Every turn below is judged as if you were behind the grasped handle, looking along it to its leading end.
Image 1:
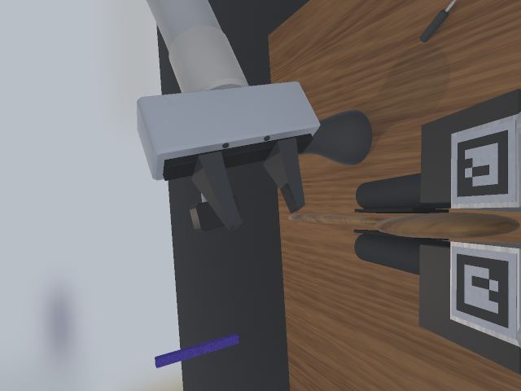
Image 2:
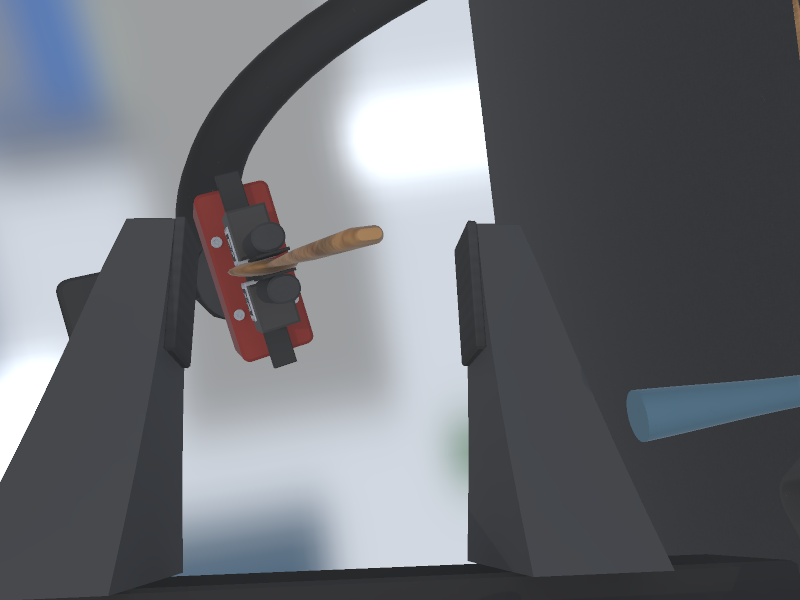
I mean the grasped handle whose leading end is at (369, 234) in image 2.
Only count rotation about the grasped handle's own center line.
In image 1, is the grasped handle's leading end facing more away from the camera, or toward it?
Away
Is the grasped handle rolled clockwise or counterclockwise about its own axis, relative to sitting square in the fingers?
Counterclockwise
